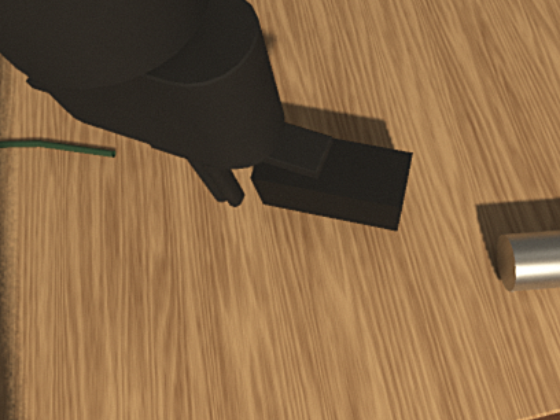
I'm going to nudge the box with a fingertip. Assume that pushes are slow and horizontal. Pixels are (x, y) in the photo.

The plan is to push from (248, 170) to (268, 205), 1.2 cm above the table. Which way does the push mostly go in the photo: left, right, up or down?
down

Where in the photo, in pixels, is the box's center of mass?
(334, 180)

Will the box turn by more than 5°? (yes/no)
yes
